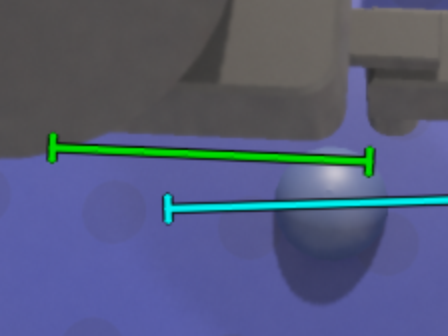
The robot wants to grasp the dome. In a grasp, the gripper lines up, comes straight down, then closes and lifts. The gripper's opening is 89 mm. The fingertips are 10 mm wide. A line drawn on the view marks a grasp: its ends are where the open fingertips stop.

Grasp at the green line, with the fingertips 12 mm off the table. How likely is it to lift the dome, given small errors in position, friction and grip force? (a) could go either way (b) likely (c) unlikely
c
